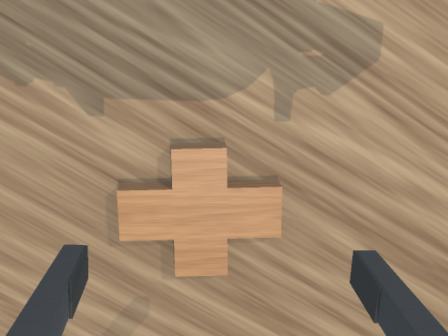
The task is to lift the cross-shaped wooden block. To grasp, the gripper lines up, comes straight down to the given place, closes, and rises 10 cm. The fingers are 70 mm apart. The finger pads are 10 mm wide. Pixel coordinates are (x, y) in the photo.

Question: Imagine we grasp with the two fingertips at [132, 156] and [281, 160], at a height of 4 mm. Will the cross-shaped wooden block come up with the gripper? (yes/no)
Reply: yes
